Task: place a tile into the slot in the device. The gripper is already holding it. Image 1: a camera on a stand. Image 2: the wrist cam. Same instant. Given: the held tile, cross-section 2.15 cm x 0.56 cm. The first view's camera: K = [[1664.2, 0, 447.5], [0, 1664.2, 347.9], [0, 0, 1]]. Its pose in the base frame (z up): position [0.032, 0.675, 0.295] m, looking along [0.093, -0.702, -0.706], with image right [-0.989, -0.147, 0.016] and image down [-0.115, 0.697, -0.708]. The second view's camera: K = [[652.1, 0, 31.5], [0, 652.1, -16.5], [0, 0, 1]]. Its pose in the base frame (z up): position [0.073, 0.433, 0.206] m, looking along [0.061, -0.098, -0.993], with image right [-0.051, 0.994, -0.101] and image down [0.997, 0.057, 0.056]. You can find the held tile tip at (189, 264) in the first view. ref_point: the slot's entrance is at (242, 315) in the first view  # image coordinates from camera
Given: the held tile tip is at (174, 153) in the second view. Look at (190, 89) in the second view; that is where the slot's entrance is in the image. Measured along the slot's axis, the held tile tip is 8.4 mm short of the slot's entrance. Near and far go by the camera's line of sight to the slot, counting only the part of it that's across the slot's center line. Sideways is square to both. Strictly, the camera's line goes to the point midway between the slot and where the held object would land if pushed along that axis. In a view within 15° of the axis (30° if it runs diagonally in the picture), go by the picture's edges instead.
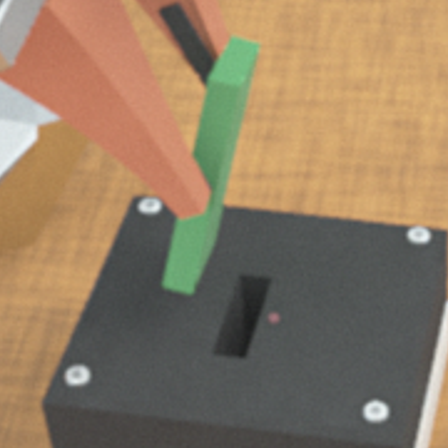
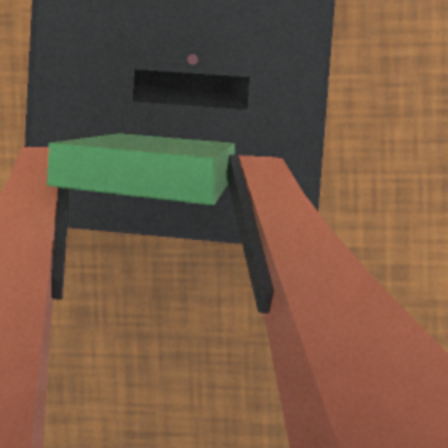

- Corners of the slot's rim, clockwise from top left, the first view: (239, 273), (272, 277), (245, 358), (211, 354)
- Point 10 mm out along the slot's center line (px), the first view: (238, 276)
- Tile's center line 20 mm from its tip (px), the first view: (210, 171)
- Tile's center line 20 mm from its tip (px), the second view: (156, 160)
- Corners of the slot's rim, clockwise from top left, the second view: (134, 69), (249, 77), (247, 110), (132, 101)
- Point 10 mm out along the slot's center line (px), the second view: (198, 101)
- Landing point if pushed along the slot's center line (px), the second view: (169, 140)
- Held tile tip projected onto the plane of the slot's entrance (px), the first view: (193, 297)

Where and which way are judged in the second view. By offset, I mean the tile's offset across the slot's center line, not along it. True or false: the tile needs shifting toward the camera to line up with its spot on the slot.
True

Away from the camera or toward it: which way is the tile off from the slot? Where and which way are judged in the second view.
away

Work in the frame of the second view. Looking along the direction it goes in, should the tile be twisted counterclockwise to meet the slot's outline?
No.

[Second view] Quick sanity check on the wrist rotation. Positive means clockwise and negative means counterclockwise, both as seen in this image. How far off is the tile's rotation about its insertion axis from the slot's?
-2°

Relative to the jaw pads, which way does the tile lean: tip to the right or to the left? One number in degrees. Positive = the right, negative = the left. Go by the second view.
+15

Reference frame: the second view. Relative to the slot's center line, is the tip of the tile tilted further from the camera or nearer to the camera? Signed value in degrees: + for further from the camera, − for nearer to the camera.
+19

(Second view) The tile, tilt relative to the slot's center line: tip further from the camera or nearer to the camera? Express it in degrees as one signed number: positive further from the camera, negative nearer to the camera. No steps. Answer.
+19

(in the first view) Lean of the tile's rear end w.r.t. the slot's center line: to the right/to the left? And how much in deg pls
17 degrees right

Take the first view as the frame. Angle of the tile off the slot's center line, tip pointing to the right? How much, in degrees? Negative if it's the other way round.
-17
